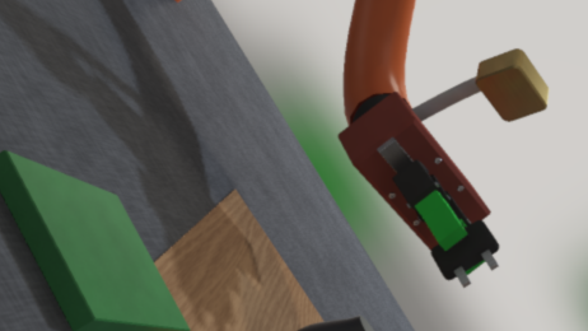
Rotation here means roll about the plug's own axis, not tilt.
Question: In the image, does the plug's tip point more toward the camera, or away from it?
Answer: toward
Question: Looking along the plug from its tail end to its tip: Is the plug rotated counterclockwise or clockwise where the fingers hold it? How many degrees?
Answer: 7 degrees counterclockwise
